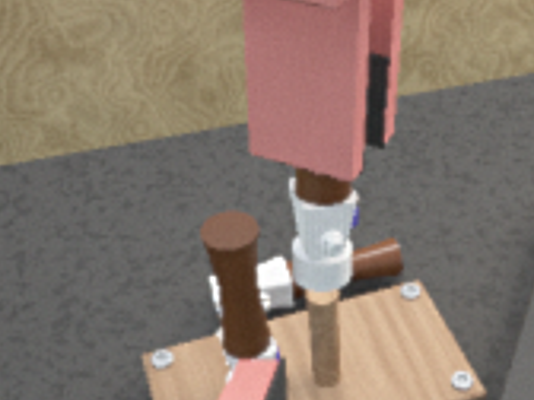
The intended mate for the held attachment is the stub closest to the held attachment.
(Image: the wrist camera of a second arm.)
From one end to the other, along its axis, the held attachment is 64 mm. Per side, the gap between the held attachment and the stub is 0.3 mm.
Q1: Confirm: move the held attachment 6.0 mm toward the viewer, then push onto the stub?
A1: No. That move goes the wrong way. Swing the held attachment's top 3.2° to the left and 5.5° toward the viewer, pivoting on its leading end. Move the held attachment 6.0 mm away from the viewer. Then slide it straight on.
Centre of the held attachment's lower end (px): [321, 274]
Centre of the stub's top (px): [322, 292]
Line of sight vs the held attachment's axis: 51.1°
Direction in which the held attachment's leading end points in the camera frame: [-0.08, 0.77, 0.64]
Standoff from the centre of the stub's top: 12.7 mm
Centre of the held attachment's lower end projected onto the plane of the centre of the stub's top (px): [323, 309]
